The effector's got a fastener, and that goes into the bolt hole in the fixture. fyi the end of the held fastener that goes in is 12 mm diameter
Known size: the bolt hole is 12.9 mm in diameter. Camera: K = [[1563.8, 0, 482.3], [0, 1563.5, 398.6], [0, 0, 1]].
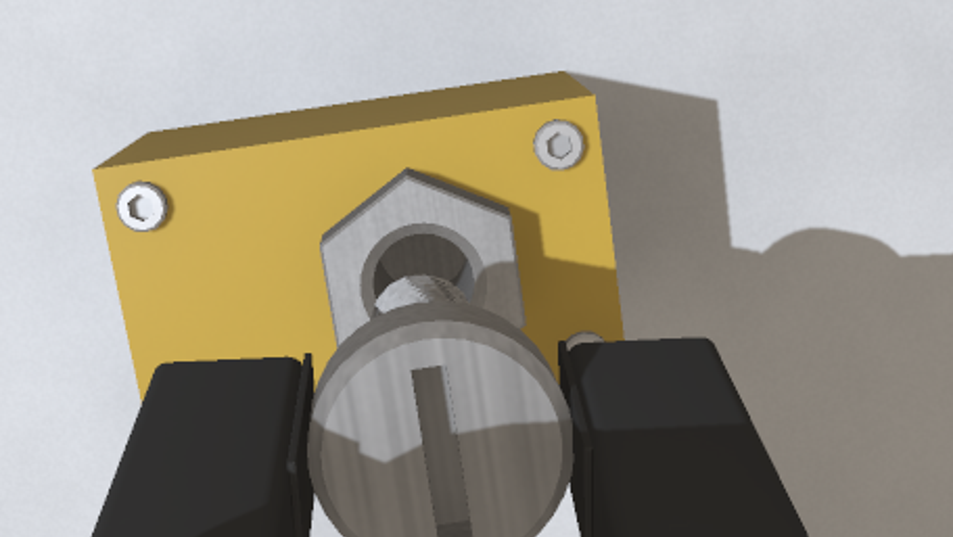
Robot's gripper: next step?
It's lined up and straight, so guide it straight in.
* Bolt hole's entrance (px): [423, 286]
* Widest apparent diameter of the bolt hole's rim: 102 px
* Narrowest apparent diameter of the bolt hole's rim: 99 px
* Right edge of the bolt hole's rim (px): [474, 285]
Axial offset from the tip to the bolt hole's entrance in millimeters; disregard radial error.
Unclear when looking along the axis: about 9 to 30 mm. A look from the side would settle it.
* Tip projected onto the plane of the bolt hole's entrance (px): [421, 288]
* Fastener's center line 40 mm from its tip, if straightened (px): [423, 424]
